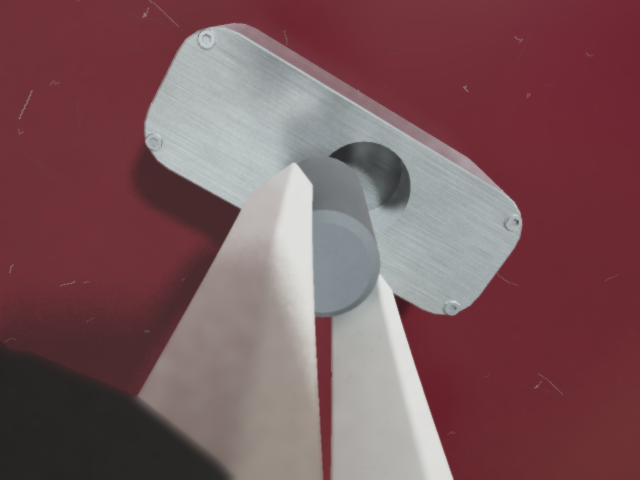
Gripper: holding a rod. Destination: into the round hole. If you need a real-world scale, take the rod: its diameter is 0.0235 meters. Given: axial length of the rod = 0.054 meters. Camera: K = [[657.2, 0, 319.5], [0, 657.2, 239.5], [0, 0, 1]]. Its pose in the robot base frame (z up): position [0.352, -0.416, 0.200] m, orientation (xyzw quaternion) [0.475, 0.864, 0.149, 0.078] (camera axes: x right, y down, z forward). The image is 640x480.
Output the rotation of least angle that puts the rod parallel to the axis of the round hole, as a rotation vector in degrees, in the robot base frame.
[0, 0, 0]

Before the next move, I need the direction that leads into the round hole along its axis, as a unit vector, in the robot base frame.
[0.00, 0.00, -1.00]

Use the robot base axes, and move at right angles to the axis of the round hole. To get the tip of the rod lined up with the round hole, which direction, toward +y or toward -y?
+y

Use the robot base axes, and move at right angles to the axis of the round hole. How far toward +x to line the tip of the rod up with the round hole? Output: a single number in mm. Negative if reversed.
-7

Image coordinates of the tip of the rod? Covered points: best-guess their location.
[320, 196]

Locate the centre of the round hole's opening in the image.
[363, 188]

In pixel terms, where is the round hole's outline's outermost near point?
[356, 142]

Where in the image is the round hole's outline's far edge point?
[368, 233]

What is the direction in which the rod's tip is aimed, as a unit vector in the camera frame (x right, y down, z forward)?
[-0.01, -0.33, 0.94]

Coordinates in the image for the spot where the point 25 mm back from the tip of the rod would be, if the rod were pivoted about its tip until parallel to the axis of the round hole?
[321, 223]

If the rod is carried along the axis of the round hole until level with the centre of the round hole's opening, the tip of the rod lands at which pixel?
[320, 192]

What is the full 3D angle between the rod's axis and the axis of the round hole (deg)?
0
